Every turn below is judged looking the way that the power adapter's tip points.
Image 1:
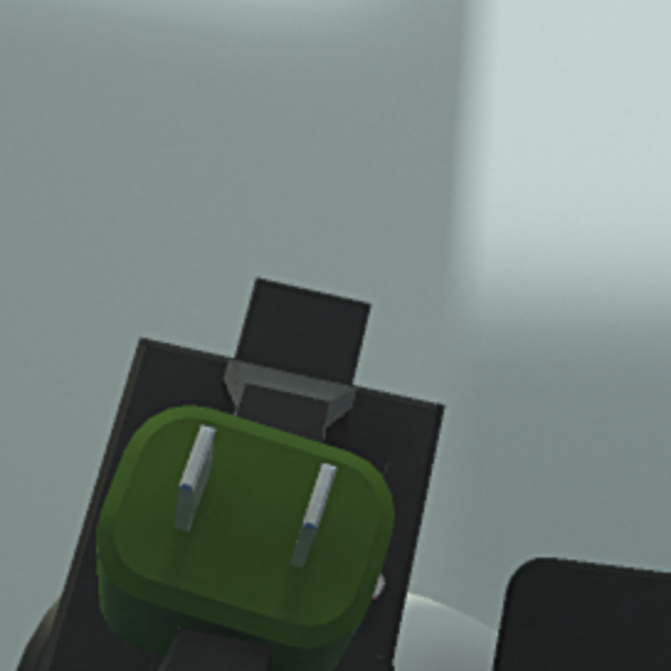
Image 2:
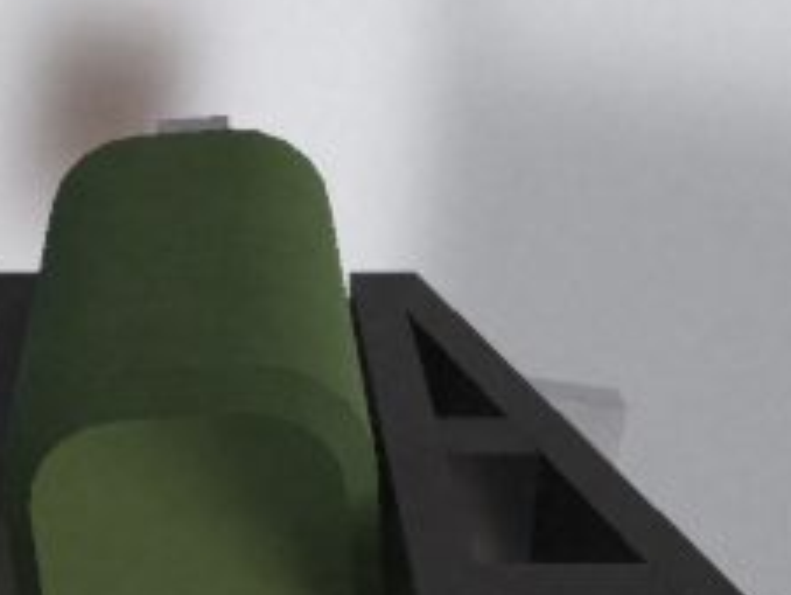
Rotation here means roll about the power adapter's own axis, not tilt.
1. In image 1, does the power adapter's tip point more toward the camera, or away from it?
toward

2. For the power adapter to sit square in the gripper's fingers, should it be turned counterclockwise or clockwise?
clockwise

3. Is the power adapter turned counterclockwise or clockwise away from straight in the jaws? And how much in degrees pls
counterclockwise, 5°
